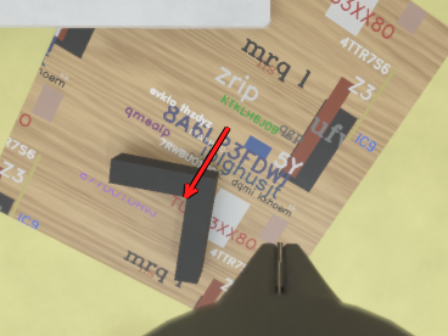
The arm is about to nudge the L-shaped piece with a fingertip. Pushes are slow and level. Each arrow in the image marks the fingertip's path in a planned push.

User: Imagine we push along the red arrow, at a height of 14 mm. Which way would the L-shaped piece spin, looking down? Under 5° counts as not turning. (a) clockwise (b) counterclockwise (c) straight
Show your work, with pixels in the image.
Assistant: The push goes from [227, 128] to [186, 195].
In the image, it goes mostly down.
The center of mass is at [180, 206].
The push's line passes through the center of mass.
Pushing down, through the center of mass, slides it with almost no turn.
Answer: c
